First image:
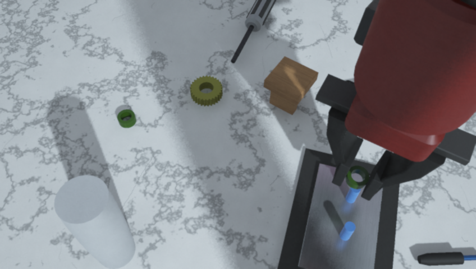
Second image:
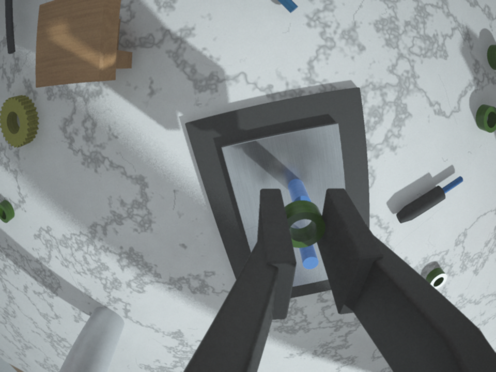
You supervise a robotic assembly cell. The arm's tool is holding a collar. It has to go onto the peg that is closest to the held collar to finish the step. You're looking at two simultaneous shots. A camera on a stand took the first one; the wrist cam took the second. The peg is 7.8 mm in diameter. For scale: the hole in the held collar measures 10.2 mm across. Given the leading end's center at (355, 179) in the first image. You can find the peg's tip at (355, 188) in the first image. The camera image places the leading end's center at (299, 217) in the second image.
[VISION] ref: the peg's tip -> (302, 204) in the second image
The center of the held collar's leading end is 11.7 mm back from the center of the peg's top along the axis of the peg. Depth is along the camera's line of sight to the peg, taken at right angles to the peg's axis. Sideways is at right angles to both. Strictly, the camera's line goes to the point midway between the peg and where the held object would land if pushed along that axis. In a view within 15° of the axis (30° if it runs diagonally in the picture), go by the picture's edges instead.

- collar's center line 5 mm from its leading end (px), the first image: (357, 176)
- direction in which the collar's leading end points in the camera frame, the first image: [0.02, 0.47, 0.88]
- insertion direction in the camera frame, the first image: [-0.01, 0.56, 0.83]
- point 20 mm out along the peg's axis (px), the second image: (311, 230)
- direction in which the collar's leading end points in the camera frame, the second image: [-0.02, -0.49, 0.87]
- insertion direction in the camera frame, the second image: [0.01, -0.40, 0.92]
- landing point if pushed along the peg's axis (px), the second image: (295, 203)
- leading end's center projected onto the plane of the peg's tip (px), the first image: (352, 186)

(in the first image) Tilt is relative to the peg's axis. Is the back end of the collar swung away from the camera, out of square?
No

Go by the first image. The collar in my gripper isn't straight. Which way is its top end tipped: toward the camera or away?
Toward the camera.

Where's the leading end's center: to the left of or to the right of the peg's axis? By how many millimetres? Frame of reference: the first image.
left, 3 mm

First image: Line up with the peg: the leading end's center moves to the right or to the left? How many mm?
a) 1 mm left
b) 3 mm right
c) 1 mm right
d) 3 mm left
b
